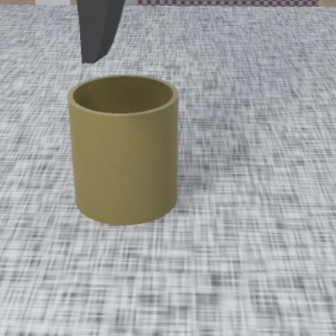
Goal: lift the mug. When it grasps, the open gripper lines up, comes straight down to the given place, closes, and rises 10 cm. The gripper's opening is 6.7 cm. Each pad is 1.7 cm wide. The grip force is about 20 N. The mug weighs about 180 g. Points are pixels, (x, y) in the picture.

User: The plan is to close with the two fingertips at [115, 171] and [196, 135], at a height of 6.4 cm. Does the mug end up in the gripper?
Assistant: No
